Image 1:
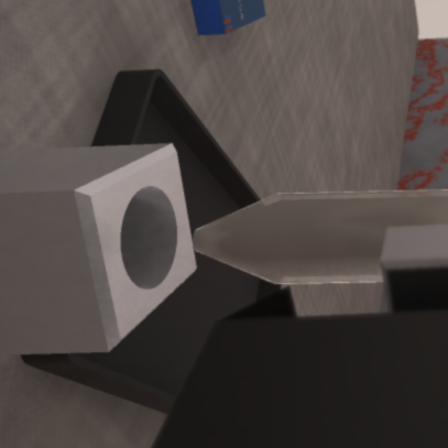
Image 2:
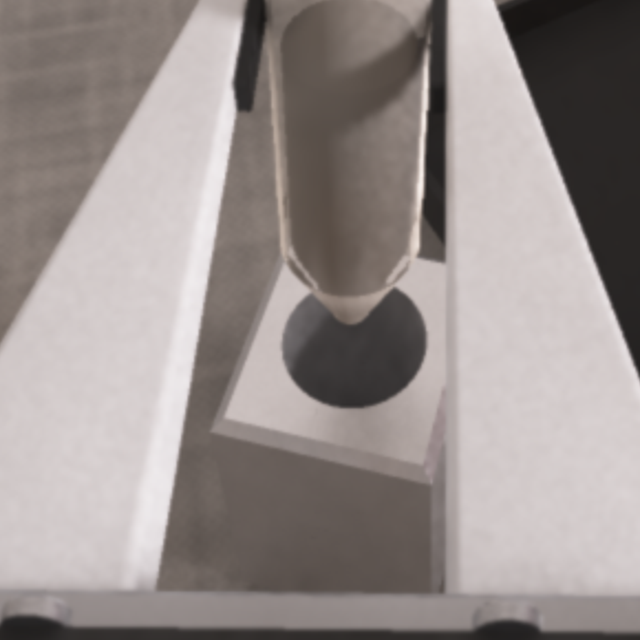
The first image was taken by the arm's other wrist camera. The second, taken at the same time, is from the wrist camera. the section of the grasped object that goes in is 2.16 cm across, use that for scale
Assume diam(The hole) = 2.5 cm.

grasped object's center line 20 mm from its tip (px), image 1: (280, 238)
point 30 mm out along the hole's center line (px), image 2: (347, 235)
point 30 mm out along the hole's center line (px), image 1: (272, 232)
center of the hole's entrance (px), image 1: (151, 237)
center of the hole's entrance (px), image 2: (354, 340)
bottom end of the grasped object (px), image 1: (197, 240)
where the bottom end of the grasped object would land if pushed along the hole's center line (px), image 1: (147, 241)
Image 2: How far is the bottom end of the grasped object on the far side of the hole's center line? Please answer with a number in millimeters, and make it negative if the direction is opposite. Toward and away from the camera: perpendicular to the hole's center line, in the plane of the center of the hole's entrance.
-2.0
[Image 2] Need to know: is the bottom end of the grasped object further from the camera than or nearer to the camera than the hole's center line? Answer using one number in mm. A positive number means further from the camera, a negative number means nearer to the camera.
-2.0
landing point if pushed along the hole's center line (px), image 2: (353, 350)
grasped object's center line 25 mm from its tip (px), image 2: (350, 214)
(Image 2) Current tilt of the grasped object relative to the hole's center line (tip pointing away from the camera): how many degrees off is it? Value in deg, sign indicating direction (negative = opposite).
-1.1
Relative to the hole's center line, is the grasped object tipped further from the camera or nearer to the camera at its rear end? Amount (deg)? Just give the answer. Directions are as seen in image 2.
1.1 degrees further
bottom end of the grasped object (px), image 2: (350, 309)
